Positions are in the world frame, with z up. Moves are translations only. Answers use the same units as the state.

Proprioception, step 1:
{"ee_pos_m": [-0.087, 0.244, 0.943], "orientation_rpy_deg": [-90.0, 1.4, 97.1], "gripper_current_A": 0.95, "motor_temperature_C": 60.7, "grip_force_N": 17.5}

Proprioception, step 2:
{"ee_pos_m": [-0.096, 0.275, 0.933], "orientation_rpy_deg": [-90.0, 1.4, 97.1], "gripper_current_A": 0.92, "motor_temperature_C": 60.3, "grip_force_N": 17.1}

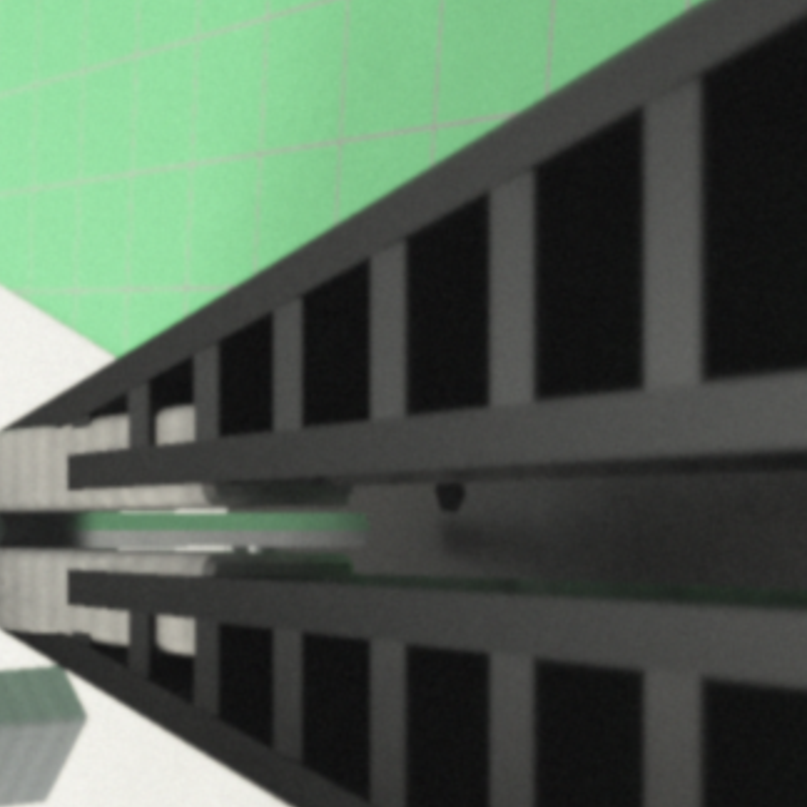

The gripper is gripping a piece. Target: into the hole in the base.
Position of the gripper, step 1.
[-0.087, 0.244, 0.943]
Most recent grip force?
17.1 N
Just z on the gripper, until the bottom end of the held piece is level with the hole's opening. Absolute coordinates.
[-0.096, 0.275, 0.928]
